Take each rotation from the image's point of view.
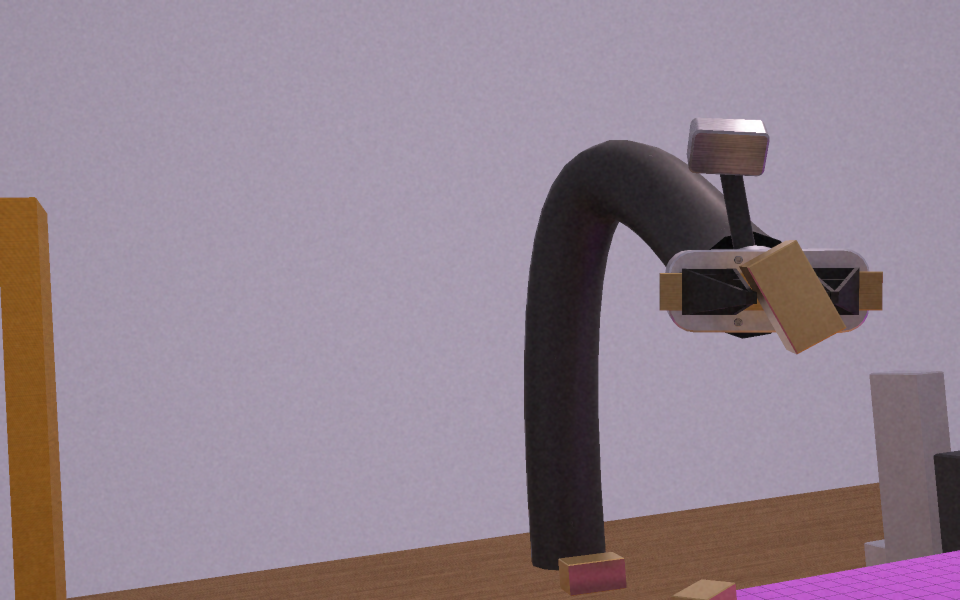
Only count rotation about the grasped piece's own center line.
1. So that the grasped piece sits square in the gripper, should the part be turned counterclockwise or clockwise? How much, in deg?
clockwise, 29 deg
